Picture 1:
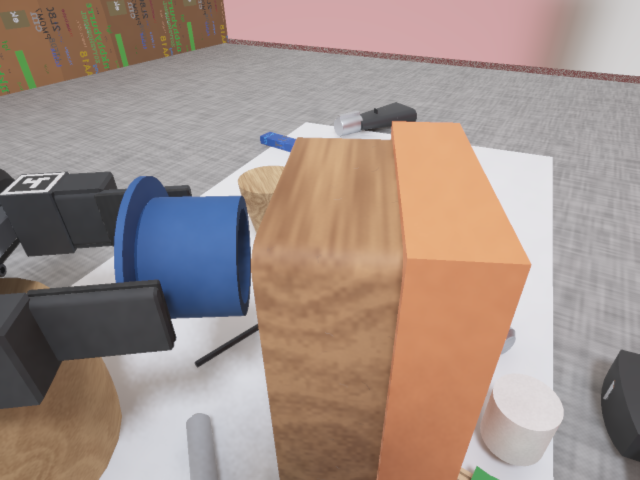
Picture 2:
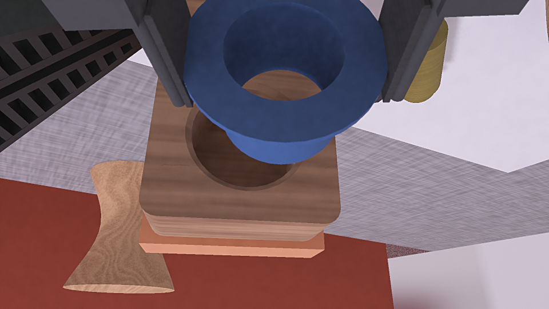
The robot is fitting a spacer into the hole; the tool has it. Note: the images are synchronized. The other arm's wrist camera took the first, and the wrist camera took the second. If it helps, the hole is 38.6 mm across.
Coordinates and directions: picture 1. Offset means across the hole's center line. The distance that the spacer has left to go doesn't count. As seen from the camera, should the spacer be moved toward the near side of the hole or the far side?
near
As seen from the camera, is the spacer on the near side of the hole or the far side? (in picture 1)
far
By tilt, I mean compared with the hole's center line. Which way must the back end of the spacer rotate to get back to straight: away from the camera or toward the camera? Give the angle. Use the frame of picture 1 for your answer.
Away from the camera, 9°
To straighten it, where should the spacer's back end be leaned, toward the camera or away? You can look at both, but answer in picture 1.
It should be leaned away from the camera.
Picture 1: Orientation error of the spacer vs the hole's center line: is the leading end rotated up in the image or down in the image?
up
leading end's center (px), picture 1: (244, 255)
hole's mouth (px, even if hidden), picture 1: (287, 272)
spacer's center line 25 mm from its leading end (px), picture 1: (162, 258)
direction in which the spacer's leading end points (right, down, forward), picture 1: [1.00, -0.03, 0.06]
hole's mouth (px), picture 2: (248, 132)
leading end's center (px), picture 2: (280, 109)
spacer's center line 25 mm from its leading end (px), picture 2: (283, 58)
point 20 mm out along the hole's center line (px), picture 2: (256, 101)
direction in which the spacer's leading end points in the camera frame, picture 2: [0.00, 0.40, 0.92]
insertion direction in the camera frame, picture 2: [-0.17, 0.42, 0.89]
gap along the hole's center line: 15.2 mm
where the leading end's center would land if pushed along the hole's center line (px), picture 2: (272, 131)
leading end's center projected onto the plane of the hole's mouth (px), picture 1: (292, 258)
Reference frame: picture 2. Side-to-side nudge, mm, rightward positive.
-7.8 mm
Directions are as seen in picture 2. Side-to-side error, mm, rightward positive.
7.8 mm
